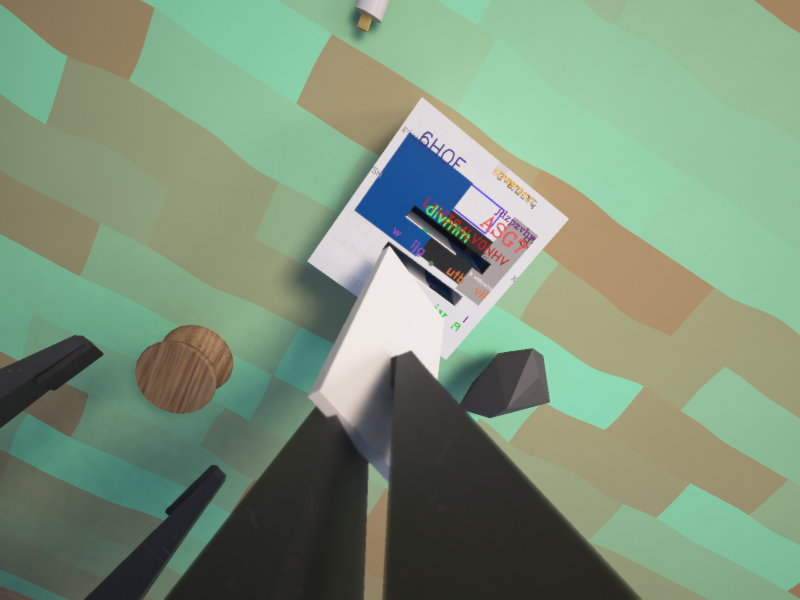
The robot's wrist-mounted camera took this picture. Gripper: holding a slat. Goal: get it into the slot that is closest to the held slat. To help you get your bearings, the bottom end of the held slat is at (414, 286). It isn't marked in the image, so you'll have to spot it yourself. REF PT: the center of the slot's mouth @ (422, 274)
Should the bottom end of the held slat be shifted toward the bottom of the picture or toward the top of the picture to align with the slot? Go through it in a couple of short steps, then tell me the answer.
Tip at (414, 286), slot at (422, 274)
Gap along the axis ≈ 11.8 mm
Pushed straight in, it lands at (413, 278)
Its miss has a component of 3.6 px toward the bottom of the picture
Scale that way ≈ 2.42 px/mm
Offset = 3.6 / 2.42 = 1.5 mm
=> up
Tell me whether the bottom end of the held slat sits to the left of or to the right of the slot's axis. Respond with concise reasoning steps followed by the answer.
Tip at (414, 286), slot at (422, 274)
Gap along the axis ≈ 11.8 mm
Pushed straight in, it lands at (413, 278)
Its miss has a component of 8.1 px to the left
Scale that way ≈ 2.5 px/mm
Offset = 8.1 / 2.5 = 3.2 mm
=> left
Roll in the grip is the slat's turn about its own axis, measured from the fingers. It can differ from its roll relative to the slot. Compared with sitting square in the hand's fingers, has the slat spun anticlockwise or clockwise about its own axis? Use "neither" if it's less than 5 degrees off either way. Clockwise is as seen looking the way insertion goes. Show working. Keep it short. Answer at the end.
Across its tip, its midline runs from (385, 248) to (440, 322)
Square in the fingers, that would run from (396, 243) to (430, 325)
So it's rolled about 14° anticlockwise
=> anticlockwise
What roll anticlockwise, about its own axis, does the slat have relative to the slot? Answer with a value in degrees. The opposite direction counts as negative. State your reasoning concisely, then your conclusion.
Across its tip, its midline runs from (385, 248) to (440, 322)
Matched to the slot, that would run from (375, 257) to (451, 313)
So it's rolled about 18° clockwise
=> -18
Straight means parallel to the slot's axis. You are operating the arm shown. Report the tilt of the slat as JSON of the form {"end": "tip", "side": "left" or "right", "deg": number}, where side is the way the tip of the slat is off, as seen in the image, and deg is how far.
{"end": "tip", "side": "right", "deg": 7}
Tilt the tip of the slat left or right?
Left
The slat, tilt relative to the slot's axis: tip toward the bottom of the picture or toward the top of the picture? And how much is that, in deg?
up, 10 degrees
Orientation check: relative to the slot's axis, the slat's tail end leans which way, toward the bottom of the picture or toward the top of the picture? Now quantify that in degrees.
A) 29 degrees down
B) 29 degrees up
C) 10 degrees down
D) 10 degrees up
C
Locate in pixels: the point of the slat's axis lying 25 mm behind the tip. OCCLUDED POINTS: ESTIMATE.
(404, 320)
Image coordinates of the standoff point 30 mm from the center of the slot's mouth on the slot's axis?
(424, 297)
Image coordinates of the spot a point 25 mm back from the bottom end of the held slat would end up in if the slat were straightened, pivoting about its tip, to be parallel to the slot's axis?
(414, 308)
